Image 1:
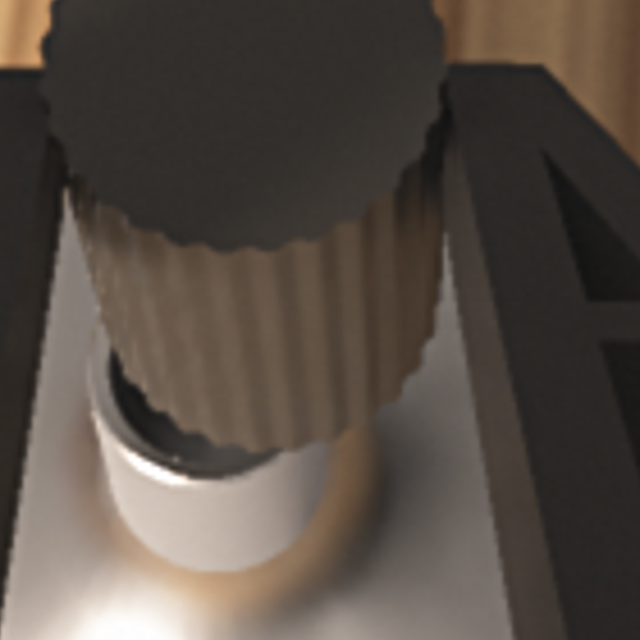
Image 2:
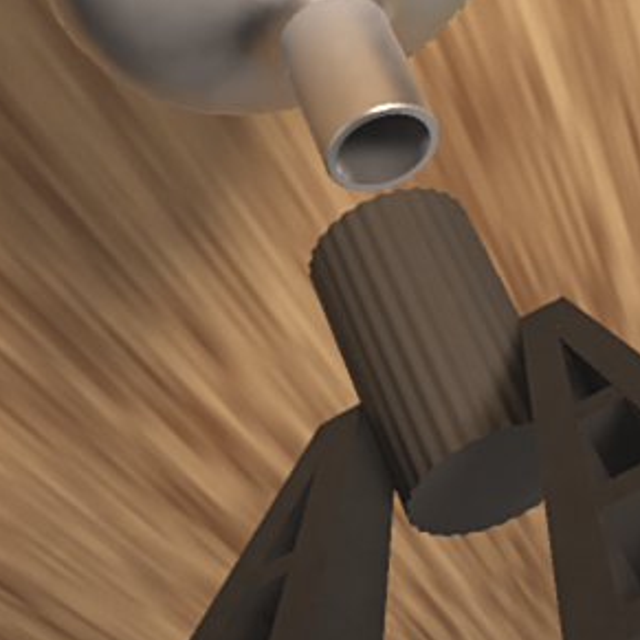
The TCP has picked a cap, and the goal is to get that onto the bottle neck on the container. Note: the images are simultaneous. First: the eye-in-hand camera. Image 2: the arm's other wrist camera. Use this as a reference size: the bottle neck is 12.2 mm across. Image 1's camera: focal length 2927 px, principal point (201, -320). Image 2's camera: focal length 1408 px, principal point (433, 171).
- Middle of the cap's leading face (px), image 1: (270, 283)
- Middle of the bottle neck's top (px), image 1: (206, 365)
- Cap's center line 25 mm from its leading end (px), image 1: (244, 76)
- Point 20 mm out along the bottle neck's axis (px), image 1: (189, 226)
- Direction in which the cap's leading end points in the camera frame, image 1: [0.06, 0.51, 0.86]
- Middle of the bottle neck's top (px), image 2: (383, 150)
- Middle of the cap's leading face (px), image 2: (389, 247)
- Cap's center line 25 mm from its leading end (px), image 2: (487, 461)
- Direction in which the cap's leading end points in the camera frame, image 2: [-0.35, -0.69, 0.63]
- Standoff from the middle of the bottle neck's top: 10.6 mm
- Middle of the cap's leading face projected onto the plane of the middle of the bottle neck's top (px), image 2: (356, 170)
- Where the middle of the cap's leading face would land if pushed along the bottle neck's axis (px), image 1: (274, 352)
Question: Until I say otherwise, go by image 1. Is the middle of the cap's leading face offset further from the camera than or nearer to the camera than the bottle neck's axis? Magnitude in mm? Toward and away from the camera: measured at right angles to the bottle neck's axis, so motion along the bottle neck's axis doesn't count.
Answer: Further, 0.3 mm
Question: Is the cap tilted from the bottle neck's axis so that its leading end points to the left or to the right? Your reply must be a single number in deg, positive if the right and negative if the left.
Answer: 1
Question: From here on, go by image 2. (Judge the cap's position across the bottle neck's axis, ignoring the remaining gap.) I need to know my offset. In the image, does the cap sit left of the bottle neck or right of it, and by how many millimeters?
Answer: Left of it, 3.3 mm
